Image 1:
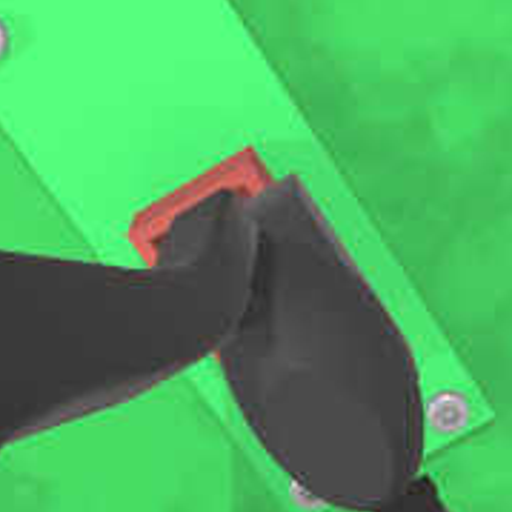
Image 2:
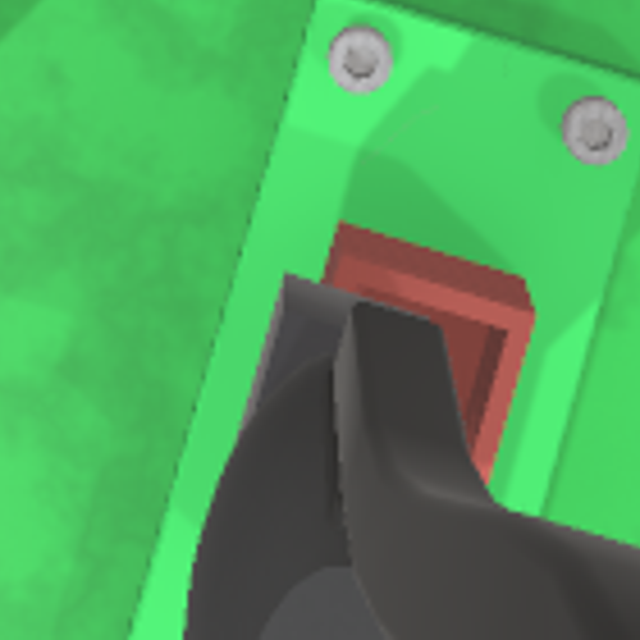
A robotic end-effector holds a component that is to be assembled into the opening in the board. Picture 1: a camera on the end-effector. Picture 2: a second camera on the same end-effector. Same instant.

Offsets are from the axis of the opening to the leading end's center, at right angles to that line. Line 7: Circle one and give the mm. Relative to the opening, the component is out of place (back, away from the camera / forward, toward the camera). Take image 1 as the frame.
Forward, toward the camera, 3 mm
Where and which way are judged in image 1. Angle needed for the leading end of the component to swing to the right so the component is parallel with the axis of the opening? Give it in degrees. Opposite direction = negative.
2
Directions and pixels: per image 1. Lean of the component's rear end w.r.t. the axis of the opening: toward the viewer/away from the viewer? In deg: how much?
1° away
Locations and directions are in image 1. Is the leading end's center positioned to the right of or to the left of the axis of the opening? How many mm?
6 mm right
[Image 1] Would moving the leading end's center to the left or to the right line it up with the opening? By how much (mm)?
6 mm left
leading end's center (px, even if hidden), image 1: (308, 281)
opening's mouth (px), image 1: (259, 302)
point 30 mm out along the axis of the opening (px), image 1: (253, 426)
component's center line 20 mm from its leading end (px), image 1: (319, 359)
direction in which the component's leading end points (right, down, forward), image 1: [-0.11, -0.31, 0.95]
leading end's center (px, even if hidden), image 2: (310, 447)
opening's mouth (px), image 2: (386, 466)
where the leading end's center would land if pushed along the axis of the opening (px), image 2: (310, 438)
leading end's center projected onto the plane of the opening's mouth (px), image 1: (308, 277)
